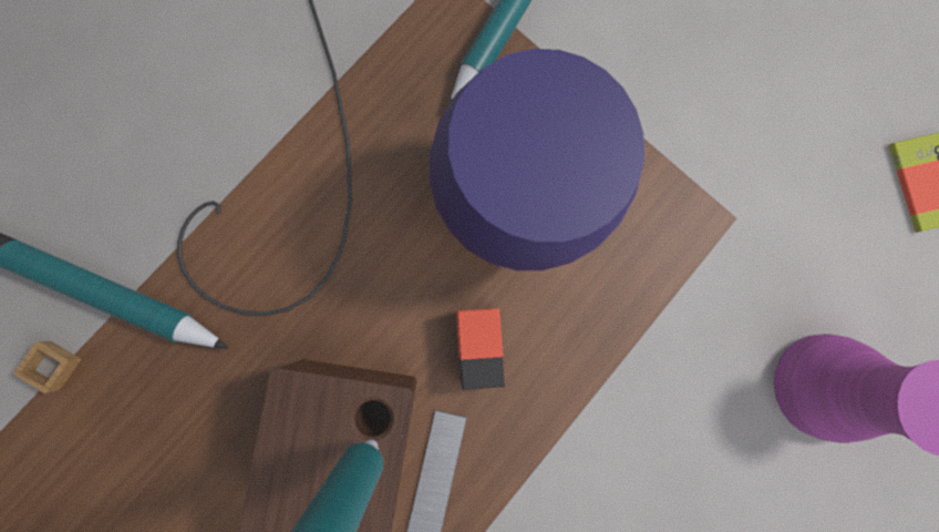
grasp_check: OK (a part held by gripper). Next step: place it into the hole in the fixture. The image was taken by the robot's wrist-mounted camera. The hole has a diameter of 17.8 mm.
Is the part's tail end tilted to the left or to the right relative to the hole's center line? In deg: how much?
Left, 3.8 degrees

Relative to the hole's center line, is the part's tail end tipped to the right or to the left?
Left

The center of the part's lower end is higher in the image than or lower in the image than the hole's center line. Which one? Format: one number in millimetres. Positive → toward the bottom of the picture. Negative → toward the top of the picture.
7

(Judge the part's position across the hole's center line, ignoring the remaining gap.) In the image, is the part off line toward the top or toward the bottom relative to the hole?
Toward the bottom

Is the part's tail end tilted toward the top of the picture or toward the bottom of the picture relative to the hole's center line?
Down

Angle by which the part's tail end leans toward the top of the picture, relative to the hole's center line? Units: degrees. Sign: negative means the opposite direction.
-5.4

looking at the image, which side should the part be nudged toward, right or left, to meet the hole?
left

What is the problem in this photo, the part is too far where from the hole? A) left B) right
B

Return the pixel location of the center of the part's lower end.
[374, 440]

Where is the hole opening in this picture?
[372, 419]

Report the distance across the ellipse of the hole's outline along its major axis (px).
38 px

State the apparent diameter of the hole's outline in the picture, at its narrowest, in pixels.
36 px

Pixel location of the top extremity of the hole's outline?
[372, 400]

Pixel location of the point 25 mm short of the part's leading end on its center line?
[363, 460]

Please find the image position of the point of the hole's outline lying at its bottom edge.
[371, 437]

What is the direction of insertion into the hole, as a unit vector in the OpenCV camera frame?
[-0.07, 0.09, 0.99]

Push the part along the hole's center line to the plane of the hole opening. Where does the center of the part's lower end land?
[377, 433]

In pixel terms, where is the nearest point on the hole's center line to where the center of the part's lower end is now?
[368, 425]
